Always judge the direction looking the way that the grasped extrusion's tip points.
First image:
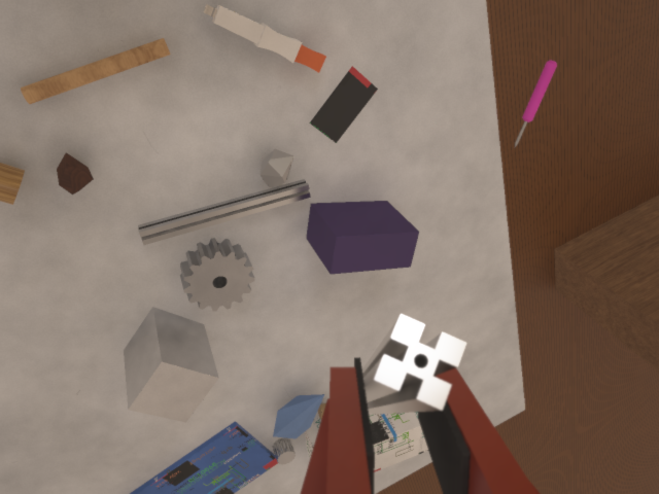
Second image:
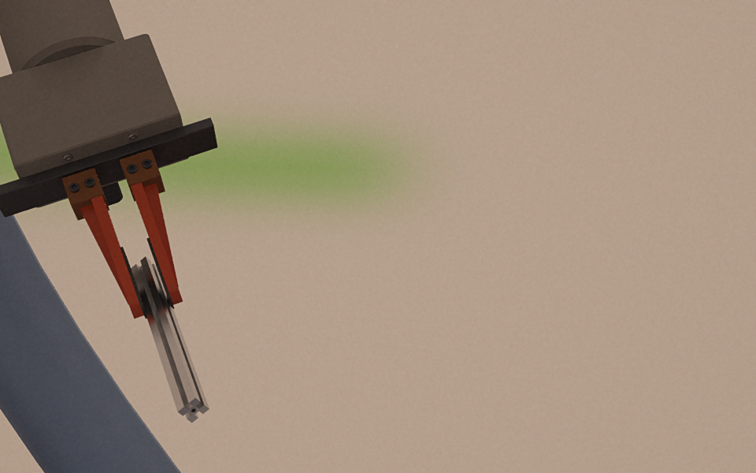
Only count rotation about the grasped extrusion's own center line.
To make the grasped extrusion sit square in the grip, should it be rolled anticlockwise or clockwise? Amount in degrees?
anticlockwise, 24°

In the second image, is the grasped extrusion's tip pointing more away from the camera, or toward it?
toward

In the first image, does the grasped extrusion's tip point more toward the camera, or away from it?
away
